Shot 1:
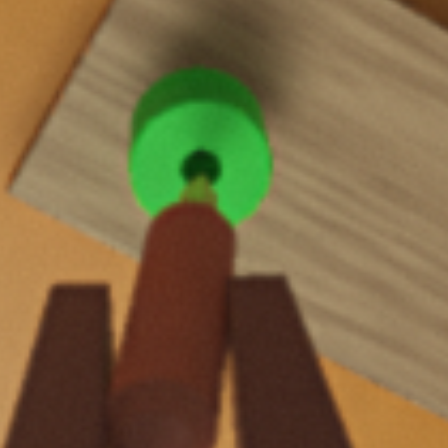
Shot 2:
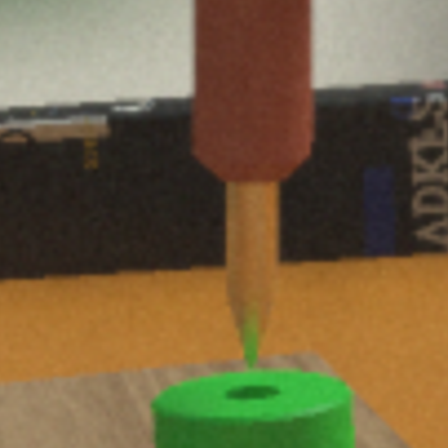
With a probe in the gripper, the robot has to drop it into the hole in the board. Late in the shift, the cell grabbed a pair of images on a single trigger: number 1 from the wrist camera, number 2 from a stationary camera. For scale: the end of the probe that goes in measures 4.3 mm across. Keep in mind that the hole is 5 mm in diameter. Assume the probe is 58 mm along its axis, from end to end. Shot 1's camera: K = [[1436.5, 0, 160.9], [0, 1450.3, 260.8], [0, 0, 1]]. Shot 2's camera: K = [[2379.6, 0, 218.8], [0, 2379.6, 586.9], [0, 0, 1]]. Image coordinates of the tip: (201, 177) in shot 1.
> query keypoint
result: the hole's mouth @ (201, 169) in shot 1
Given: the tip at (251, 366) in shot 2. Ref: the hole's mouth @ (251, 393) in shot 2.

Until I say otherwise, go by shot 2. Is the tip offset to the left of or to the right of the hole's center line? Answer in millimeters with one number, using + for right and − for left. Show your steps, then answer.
Tip at (251, 366), hole at (251, 393)
Gap along the axis ≈ 2.3 mm
Pushed straight in, it lands at (252, 392)
Its miss has a component of 1.5 px right
Scale that way ≈ 11.74 px/mm
Offset = 1.5 / 11.74 = 0.1 mm
=> 0.1
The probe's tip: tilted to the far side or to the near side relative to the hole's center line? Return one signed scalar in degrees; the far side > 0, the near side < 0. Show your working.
If it were straight, the probe would be seen about 77° from end-on
It's seen about 72° from end-on
Its tail end leans 77 - 72 = 5° to the near side, so its tip points to the far side
=> 5
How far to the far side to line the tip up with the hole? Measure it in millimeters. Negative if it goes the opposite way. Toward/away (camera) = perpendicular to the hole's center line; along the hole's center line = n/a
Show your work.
Shot 2: tip at (251, 366), hole at (251, 393)
Shot 1: tip at (201, 177), hole at (201, 169)
Let g be the gap along the axis, d the offset away from shot 2's camera, and s the offset to the right in shot 2
s ≈ 0.1 mm
In shot 2 it looks 2.3 mm out along the axis: 0.97 g + 0.24 d = 2.3
In shot 1 it looks 0.0 mm across the axis (right is positive): 0.7 d - 0.72 s = 0.0
Solving: g = 2.3 mm, d = 0.1 mm
=> -0.1
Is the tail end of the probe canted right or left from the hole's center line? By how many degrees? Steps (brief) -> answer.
Tip at (251, 366)
20 mm back along its center line: (252, 131)
If it were straight, that would be at (236, 128)
The difference has a component of 15.6 px right
At about 12.2 px/mm, that's 15.6 / 12.2 = 1.3 mm
Its tail end leans asin(1.3 / 20) = 4° that way, so its tip points left
=> right, 4 degrees
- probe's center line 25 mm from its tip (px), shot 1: (186, 269)
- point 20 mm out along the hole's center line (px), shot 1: (208, 238)
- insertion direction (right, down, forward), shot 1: [-0.01, -0.42, 0.91]
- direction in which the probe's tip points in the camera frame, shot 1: [0.09, -0.42, 0.90]
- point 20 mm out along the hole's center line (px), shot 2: (236, 157)
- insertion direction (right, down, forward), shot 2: [0.06, 0.95, 0.31]
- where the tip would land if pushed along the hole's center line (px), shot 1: (201, 170)
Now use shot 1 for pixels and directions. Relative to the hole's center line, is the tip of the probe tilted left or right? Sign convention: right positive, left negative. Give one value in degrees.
6
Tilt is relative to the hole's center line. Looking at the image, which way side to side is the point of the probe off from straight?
Right
